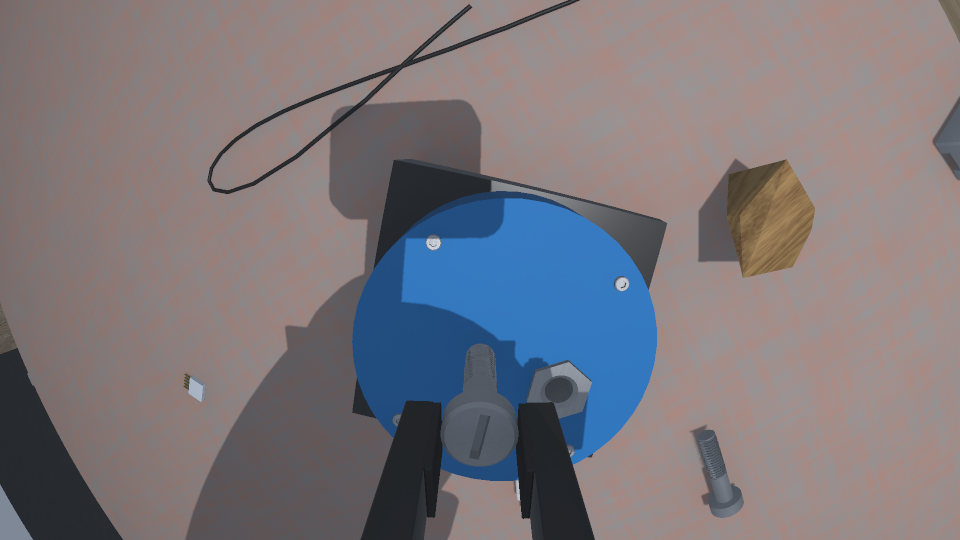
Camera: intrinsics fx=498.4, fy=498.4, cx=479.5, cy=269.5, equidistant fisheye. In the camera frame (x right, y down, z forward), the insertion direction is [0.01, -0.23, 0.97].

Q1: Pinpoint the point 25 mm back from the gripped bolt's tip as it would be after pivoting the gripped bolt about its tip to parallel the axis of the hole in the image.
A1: [480, 390]
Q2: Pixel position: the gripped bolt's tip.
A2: [480, 356]
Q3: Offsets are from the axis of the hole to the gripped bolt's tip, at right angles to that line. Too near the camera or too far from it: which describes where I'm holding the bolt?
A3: Too near the camera.
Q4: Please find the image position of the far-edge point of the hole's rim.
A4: [561, 404]
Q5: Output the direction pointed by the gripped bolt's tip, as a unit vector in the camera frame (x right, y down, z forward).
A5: [0.01, -0.23, 0.97]
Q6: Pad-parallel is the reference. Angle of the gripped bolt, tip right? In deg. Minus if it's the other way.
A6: 0
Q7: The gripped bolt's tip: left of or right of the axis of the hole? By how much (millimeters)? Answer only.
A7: 25.1 mm left
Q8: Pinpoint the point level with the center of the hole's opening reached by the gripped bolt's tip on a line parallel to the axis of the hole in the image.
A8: [480, 347]
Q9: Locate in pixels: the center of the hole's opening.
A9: [559, 392]
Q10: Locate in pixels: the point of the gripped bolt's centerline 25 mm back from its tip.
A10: [480, 390]
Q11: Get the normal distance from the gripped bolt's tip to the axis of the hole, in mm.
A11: 33.9
